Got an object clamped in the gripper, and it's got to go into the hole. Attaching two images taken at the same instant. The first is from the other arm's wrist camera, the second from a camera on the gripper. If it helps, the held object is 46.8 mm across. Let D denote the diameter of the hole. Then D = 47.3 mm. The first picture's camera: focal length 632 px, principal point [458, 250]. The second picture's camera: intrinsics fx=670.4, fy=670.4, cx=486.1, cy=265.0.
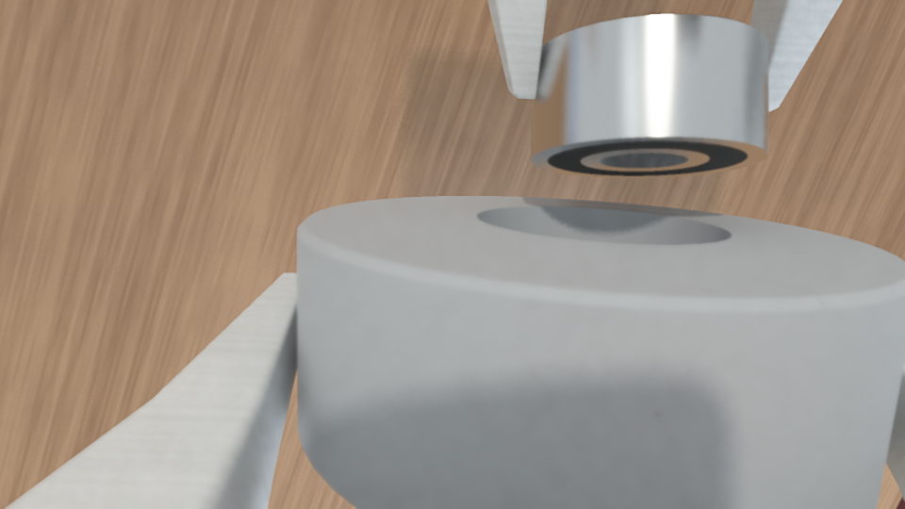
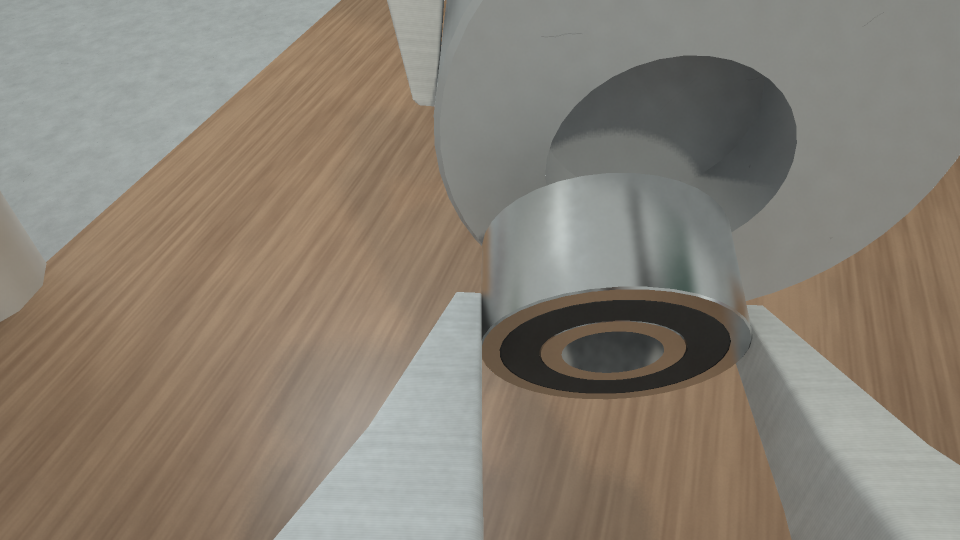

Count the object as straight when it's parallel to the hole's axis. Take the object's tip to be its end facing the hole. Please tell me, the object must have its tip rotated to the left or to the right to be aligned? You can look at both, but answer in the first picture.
To the left.
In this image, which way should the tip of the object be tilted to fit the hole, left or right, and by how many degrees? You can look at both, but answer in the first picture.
Left, 4 degrees
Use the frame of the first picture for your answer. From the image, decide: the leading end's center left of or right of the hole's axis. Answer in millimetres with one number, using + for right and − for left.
7.4
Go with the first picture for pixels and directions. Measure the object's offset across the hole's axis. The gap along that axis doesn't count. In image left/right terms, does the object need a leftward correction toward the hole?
Yes
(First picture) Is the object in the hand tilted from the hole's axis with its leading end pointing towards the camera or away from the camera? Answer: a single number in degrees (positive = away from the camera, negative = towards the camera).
-12
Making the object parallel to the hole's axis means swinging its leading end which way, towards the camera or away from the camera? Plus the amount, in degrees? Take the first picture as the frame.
away, 12 degrees
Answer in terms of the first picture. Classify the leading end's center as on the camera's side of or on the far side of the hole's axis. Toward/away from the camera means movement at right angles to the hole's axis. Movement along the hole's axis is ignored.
far side
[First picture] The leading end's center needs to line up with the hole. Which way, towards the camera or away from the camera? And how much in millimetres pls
towards, 14.8 mm
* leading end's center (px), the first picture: [643, 161]
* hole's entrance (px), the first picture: [599, 222]
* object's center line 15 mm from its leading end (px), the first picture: [644, 89]
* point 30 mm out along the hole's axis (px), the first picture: [613, 60]
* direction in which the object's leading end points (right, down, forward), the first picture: [-0.03, 1.00, -0.04]
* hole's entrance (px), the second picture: [667, 168]
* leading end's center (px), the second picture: [603, 250]
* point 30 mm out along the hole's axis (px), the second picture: [701, 282]
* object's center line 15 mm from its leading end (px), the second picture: [609, 319]
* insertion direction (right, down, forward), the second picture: [0.01, -0.72, 0.70]
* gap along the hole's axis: 11.6 mm
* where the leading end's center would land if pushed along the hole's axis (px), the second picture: [596, 210]
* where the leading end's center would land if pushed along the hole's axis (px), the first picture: [637, 216]
